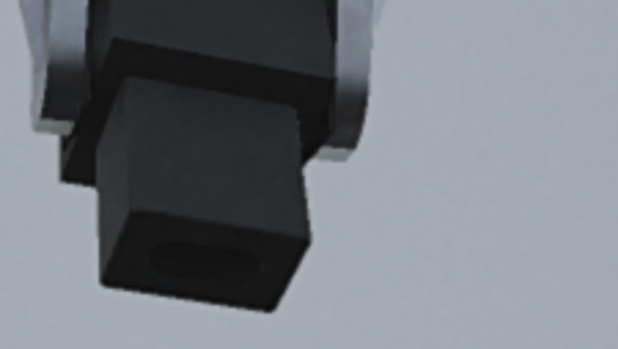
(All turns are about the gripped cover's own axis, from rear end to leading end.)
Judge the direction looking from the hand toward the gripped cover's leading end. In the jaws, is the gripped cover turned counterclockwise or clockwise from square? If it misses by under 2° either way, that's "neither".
counterclockwise
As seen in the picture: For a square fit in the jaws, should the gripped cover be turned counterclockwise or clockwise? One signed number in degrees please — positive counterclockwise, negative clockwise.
5.6
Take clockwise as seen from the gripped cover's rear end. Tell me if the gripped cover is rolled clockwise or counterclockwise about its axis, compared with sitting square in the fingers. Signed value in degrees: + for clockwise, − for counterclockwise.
-5.6
